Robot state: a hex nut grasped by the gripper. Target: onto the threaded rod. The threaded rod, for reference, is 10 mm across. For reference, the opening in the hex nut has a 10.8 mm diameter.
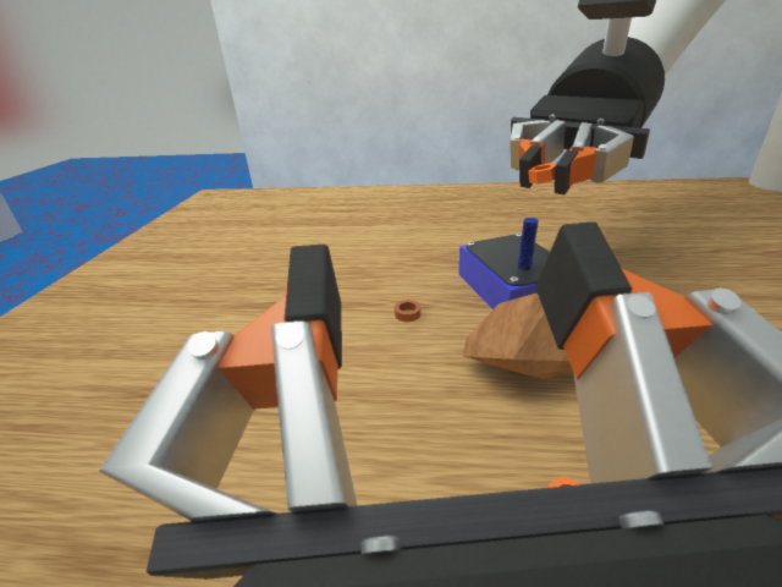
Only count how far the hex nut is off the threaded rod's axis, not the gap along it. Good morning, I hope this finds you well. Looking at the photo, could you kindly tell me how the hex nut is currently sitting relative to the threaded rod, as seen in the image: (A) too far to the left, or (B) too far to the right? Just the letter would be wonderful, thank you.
B

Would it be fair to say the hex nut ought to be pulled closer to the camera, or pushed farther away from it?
pulled

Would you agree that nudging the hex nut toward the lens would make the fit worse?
No

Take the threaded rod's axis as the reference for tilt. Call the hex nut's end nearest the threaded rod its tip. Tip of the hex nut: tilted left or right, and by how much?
Right by 13°

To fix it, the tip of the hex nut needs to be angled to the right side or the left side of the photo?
It needs to be angled to the left side.
